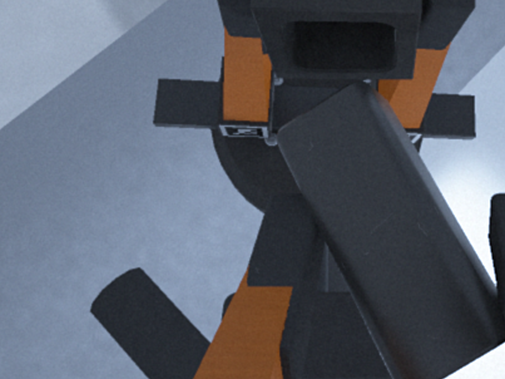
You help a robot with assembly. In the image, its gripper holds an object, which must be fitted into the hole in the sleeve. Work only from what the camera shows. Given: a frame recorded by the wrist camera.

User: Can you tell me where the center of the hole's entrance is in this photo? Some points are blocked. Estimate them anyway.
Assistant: (340, 49)
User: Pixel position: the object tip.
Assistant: (333, 117)
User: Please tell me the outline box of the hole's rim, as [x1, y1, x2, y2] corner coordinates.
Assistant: [278, 22, 396, 72]
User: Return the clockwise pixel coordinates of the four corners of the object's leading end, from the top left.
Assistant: (272, 132), (357, 77), (386, 103), (312, 151)
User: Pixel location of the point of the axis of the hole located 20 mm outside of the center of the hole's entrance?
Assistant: (336, 151)
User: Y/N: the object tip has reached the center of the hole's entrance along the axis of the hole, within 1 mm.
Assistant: No
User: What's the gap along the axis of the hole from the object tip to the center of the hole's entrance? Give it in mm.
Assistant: 10.8 mm
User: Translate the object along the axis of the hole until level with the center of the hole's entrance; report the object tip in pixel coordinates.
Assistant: (335, 65)
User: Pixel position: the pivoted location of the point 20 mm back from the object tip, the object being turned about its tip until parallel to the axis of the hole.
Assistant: (328, 221)
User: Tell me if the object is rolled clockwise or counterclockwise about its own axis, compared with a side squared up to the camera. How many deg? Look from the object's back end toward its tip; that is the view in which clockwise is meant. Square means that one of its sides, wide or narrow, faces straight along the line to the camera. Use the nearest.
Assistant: 12.1° counterclockwise
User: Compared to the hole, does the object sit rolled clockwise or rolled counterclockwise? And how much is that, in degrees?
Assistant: 18.7° counterclockwise
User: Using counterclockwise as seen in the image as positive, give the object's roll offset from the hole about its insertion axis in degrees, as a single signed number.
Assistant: 18.7
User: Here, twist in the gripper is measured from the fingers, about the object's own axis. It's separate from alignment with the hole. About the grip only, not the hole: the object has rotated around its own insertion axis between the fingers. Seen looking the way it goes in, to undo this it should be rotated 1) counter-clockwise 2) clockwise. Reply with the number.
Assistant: 2
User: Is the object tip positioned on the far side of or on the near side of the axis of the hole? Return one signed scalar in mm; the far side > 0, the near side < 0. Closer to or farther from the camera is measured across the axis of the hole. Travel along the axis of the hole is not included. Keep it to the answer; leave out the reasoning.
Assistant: 7.6
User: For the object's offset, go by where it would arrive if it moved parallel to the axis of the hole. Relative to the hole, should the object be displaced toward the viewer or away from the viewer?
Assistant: Toward the viewer
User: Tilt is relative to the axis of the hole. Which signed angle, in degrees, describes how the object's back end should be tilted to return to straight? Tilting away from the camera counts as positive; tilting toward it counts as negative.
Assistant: +5.4°
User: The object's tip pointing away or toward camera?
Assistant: away
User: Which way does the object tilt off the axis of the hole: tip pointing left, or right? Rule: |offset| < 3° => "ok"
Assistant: Left
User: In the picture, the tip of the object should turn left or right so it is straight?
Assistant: right
